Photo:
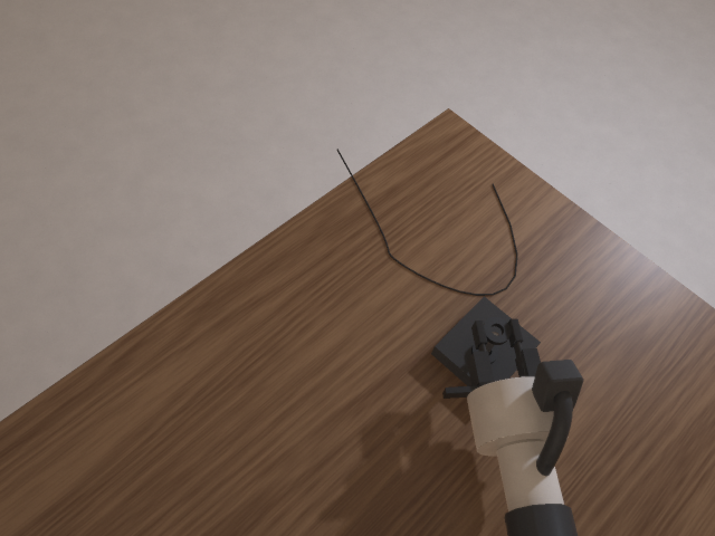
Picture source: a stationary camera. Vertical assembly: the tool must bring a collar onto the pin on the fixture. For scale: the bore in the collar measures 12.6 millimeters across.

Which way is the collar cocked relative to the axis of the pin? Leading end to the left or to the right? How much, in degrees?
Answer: 2° left
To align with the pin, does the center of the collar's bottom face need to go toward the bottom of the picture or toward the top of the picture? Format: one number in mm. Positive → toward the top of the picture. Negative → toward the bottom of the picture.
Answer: -2.6
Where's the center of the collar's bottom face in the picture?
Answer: [495, 332]
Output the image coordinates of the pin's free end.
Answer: [495, 335]
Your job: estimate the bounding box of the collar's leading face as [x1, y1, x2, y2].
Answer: [481, 319, 508, 345]
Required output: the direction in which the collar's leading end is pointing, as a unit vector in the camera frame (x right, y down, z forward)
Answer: [-0.11, 0.51, 0.86]
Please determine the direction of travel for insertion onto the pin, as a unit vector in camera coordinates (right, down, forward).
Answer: [-0.07, 0.51, 0.86]
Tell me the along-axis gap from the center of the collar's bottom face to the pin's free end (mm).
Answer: 0.6
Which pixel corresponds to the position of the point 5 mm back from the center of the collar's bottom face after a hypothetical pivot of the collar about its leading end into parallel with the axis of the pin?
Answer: [496, 330]
